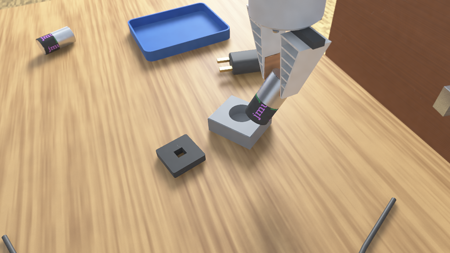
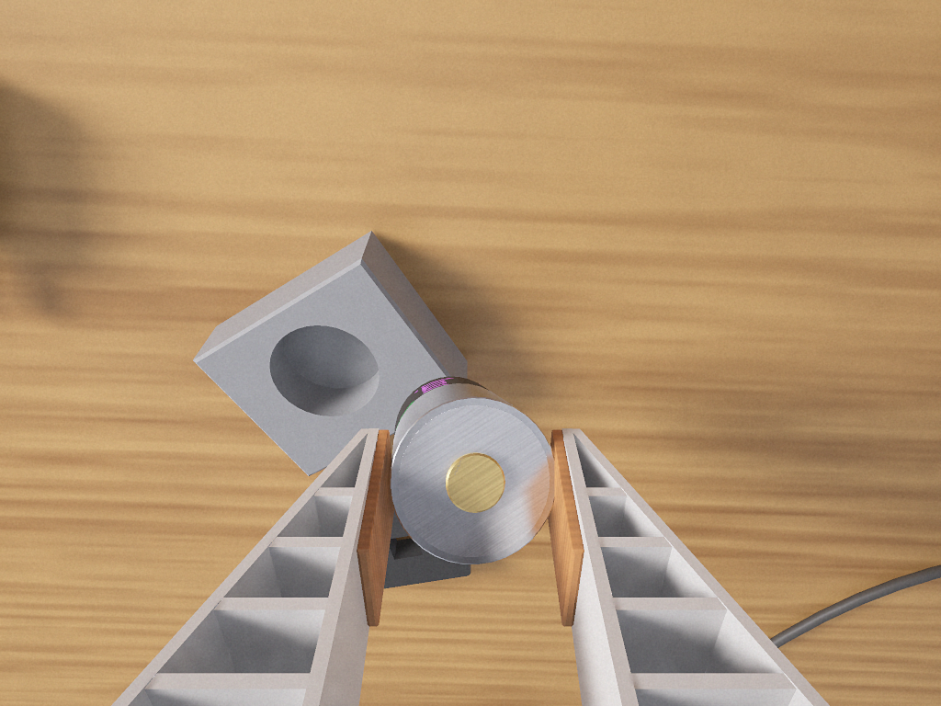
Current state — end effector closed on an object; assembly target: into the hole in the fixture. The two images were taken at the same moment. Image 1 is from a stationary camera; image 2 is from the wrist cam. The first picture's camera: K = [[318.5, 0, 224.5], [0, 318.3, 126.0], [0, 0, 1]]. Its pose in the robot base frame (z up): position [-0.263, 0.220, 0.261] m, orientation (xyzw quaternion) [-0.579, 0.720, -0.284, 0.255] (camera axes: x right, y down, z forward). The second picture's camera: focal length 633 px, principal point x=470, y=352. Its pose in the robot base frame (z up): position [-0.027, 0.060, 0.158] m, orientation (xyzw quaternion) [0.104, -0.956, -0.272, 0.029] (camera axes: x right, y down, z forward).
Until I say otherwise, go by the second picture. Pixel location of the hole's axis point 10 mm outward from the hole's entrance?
x=316, y=395
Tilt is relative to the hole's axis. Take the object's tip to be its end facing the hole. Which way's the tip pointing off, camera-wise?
Away from the camera.
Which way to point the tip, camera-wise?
Toward the camera.
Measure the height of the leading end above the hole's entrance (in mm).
24.3
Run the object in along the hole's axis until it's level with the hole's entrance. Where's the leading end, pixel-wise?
x=453, y=374
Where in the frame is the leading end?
x=451, y=432
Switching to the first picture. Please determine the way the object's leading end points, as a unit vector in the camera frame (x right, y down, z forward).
[-0.47, 0.70, 0.55]
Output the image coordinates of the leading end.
x=256, y=116
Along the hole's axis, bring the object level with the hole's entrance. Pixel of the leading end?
x=255, y=133
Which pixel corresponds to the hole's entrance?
x=241, y=113
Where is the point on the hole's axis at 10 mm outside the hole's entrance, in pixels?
x=241, y=106
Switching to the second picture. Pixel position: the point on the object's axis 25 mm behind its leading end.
x=460, y=451
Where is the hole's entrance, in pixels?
x=324, y=372
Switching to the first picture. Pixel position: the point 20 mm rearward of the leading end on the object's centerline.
x=267, y=101
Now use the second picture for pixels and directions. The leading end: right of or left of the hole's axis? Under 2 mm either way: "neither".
Right
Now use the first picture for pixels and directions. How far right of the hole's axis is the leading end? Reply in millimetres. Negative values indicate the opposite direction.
15.4
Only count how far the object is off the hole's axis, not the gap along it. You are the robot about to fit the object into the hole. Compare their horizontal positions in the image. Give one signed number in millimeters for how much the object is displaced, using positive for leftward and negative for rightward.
-15.4 mm
